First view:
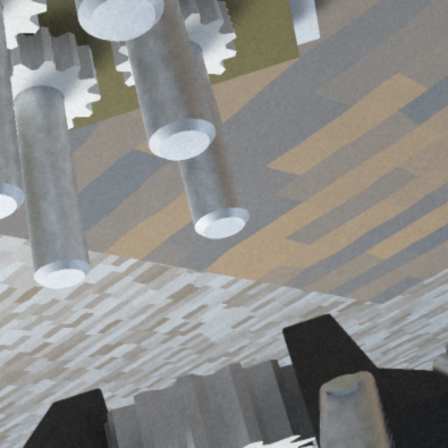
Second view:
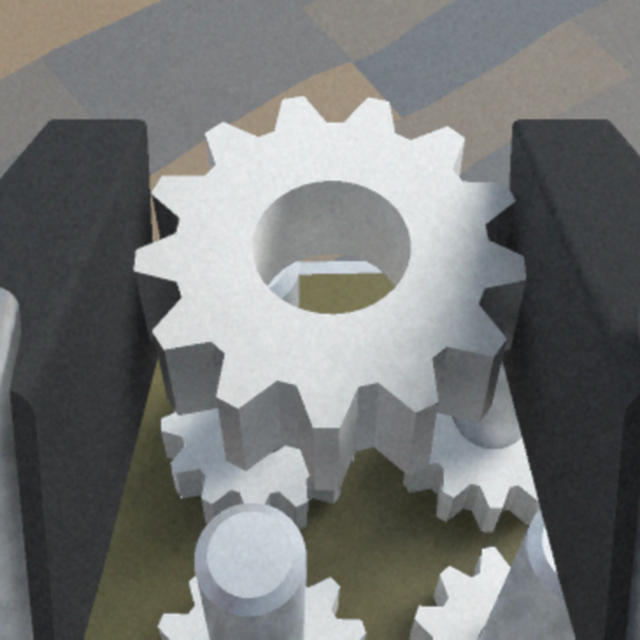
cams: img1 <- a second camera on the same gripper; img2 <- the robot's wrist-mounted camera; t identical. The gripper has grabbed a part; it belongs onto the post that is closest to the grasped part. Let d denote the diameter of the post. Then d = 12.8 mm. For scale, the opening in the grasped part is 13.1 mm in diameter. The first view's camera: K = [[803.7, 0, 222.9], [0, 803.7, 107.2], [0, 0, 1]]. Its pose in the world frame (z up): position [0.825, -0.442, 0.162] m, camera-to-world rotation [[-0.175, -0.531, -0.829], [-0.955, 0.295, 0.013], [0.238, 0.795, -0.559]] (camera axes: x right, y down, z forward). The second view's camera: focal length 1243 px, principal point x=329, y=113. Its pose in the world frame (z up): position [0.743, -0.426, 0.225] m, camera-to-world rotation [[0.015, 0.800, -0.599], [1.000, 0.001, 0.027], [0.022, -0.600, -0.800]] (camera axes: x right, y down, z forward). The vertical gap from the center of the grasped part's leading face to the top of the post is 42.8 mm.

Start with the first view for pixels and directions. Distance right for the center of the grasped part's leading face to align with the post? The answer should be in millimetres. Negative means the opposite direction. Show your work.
Leading end at x=200, y=397, post at x=184, y=145
Gap along the axis ≈ 42.8 mm
Pushed straight on, it lands at x=151, y=177
Its miss has a component of 39.2 px left
Scale that way ≈ 5.29 px/mm
Offset = 39.2 / 5.29 = 7.4 mm
Answer: +7.4
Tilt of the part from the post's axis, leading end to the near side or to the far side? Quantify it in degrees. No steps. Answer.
2° to the near side
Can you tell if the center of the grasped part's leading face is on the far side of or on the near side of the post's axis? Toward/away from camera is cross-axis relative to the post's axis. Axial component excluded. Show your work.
The first view: leading end at x=200, y=397, post at x=184, y=145
The second view: leading end at x=331, y=315, post at x=249, y=553
Let g be the gap along the axis, d the offset away from the first view's camera, and s the offset to the right in the first view
s ≈ -7.4 mm
In the first view it looks 40.6 mm out along the axis: 0.85 g + 0.53 d + 0.02 s = 40.6
In the second view it looks 19.1 mm out along the axis: 0.3 g + 0.93 d + 0.22 s = 19.1
Solving: g = 42.6 mm, d = 8.5 mm
Answer: Far side
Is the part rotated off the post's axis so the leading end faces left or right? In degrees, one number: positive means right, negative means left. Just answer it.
-2
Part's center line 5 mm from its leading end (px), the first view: x=208, y=428
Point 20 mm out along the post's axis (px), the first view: x=208, y=241
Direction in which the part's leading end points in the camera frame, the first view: [-0.27, -0.81, 0.52]
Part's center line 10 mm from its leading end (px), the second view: x=331, y=254
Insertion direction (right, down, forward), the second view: [-0.02, 0.60, 0.80]
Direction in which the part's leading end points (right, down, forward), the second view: [0.00, 0.63, 0.77]
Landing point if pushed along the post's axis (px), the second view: x=322, y=487
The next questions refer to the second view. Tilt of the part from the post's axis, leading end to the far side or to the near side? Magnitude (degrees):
2° to the near side
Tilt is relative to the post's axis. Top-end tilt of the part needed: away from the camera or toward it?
The top end needs tilting 2° toward the camera.
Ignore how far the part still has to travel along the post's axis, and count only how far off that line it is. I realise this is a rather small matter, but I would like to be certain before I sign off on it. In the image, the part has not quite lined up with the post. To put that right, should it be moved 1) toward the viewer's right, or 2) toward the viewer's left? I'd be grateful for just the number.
2
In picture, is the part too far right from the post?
Yes
